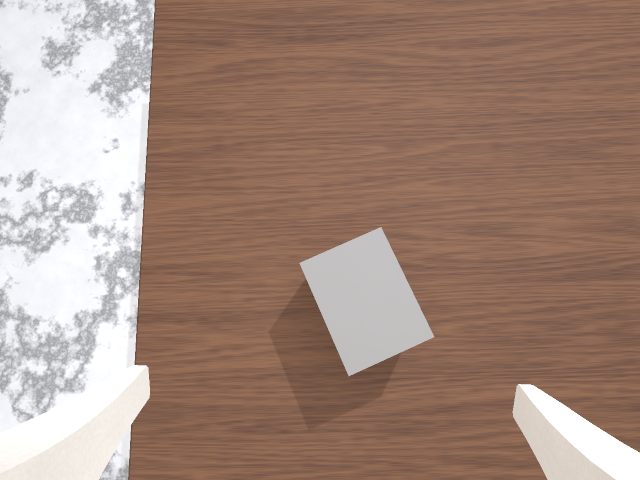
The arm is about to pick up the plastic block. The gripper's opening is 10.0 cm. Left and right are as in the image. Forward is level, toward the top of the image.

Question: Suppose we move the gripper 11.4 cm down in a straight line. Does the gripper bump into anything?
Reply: No.
